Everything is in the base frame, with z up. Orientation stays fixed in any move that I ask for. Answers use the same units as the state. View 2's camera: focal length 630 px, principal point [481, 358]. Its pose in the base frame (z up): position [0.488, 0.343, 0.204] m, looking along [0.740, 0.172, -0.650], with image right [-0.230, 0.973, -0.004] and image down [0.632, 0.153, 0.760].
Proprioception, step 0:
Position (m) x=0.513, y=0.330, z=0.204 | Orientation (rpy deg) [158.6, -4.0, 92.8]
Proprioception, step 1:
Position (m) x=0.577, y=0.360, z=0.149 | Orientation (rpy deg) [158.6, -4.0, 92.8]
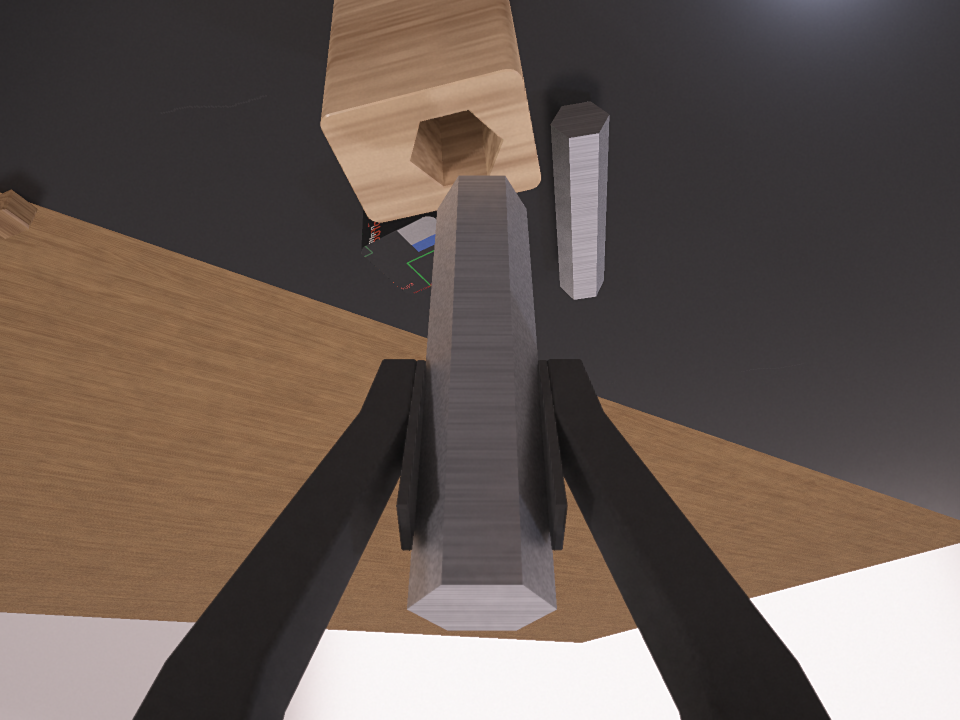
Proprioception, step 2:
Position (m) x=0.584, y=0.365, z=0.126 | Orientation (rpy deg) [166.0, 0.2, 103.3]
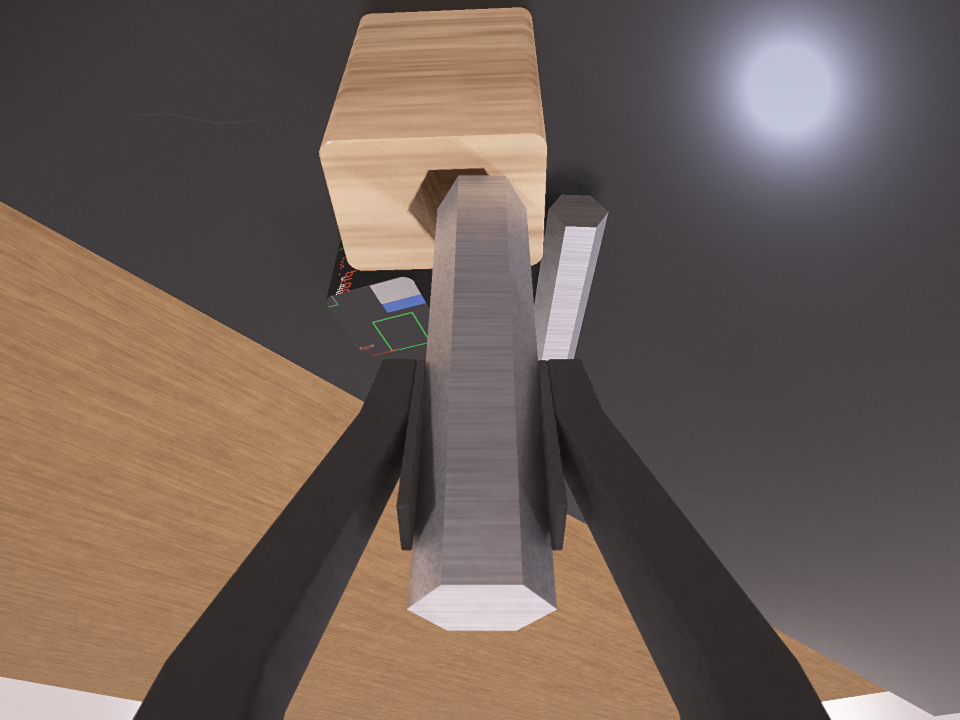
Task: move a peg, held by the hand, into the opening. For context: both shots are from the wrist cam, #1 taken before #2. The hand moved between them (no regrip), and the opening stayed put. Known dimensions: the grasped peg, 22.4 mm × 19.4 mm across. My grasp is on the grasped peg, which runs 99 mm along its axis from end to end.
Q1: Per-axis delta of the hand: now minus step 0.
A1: x=0.071, y=0.035, z=-0.078

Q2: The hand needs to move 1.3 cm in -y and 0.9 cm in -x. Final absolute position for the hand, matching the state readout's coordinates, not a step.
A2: x=0.575, y=0.352, z=0.126
